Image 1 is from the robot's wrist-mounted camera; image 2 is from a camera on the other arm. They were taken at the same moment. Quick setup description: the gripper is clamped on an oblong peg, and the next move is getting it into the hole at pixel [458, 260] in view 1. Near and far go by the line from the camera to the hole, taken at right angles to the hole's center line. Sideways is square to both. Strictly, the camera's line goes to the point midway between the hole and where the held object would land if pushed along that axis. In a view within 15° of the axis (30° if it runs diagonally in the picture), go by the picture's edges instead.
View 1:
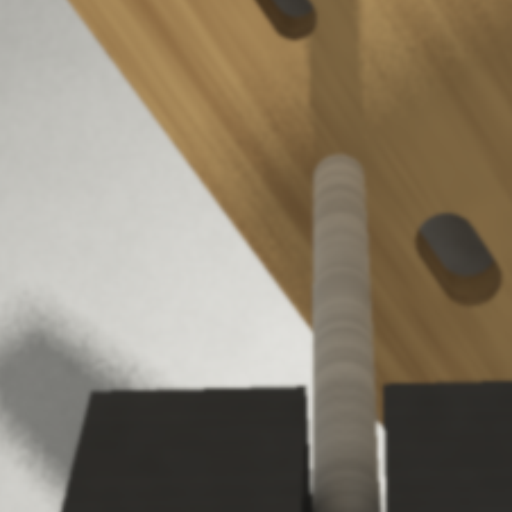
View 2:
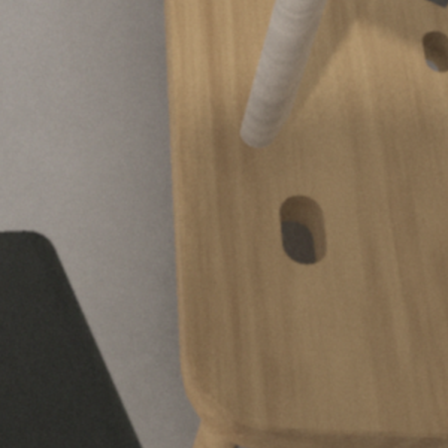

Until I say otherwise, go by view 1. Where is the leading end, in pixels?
x=340, y=201
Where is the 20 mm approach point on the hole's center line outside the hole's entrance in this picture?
x=470, y=361
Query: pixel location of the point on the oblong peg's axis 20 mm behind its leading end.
x=342, y=313
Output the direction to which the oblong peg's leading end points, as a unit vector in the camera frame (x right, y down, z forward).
[-0.04, -0.53, 0.85]
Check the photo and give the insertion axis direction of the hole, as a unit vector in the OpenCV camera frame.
[-0.03, -0.48, 0.88]
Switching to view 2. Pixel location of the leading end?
x=265, y=120
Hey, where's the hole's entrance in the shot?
x=303, y=229
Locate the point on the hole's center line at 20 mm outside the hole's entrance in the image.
x=334, y=145
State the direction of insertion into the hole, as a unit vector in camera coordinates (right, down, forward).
[0.01, 0.56, 0.83]
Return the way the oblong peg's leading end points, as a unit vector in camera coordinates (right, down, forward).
[0.02, 0.52, 0.85]
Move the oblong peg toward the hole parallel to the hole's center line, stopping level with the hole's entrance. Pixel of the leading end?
x=259, y=143
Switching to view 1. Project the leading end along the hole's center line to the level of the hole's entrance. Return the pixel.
x=340, y=177
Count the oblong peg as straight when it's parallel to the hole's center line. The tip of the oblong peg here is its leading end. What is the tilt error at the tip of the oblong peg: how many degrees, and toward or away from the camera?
3° toward the camera
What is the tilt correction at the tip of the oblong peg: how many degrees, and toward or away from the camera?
3° away from the camera
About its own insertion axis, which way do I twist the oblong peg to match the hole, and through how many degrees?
Counterclockwise, through 31 degrees.
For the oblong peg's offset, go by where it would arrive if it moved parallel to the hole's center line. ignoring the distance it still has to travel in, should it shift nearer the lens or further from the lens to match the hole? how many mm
further from the lens, 9 mm
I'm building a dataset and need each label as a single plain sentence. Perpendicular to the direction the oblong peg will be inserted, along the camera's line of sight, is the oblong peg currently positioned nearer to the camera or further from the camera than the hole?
It is positioned nearer to the camera.
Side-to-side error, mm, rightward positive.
-10 mm
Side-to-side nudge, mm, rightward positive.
10 mm
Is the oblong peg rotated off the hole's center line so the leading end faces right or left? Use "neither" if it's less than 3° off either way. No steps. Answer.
neither
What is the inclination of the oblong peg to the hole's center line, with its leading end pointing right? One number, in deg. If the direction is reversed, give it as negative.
-1
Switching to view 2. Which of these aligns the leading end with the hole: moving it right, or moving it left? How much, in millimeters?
9 mm right
